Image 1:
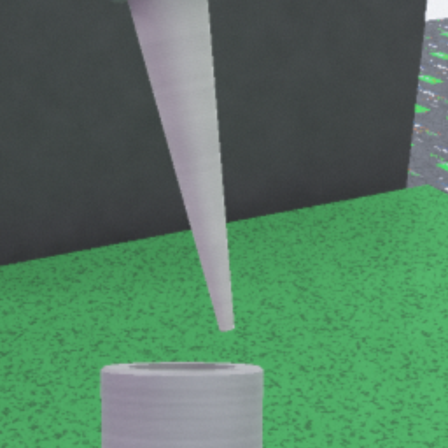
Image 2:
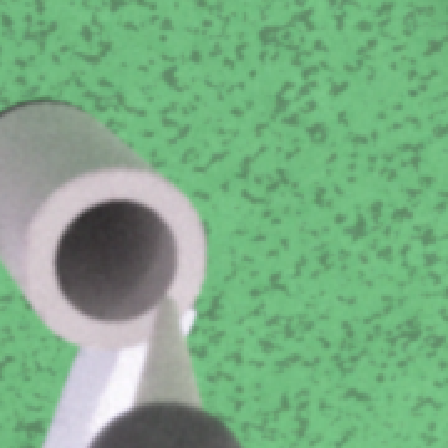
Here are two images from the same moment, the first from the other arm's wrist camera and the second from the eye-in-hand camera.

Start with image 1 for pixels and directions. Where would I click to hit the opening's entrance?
(182, 366)

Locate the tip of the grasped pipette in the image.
(227, 329)

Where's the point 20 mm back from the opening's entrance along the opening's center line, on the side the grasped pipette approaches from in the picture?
(182, 192)

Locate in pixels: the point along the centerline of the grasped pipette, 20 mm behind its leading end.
(195, 152)

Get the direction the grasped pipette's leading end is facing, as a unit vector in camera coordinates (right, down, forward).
[0.18, 0.94, 0.28]

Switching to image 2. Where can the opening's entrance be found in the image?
(116, 261)

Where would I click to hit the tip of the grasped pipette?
(167, 303)

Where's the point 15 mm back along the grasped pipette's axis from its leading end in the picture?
(166, 365)

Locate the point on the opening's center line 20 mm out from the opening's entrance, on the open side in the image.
(165, 315)

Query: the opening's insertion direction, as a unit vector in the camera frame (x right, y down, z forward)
[-0.24, -0.31, 0.92]

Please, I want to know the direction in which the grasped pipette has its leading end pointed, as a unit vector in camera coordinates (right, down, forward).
[0.00, -0.42, 0.91]

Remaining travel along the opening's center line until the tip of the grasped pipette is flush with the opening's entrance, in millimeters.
4.4 mm

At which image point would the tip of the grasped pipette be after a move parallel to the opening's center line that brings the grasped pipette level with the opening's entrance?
(157, 292)

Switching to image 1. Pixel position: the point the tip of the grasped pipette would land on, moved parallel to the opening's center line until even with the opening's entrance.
(226, 367)

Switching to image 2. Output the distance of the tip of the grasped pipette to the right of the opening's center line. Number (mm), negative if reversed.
4.2

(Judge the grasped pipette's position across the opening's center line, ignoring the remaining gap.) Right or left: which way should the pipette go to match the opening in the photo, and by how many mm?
Left, 4.2 mm

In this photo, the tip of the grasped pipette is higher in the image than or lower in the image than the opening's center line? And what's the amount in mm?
3.4 mm lower

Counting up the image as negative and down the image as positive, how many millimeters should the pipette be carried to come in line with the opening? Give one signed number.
-3.4 mm

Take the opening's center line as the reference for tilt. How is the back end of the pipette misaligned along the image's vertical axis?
Tilted down

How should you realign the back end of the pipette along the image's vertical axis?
Tilt it up

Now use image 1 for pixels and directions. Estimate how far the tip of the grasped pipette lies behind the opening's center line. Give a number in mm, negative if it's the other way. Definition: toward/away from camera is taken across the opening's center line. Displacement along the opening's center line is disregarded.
-1.5

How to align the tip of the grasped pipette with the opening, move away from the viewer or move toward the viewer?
away
